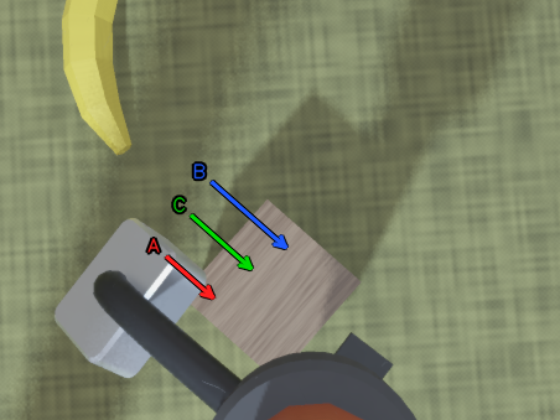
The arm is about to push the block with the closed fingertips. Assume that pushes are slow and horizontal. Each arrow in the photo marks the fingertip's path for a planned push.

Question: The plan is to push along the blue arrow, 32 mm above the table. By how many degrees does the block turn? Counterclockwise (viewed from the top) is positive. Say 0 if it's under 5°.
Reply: -16
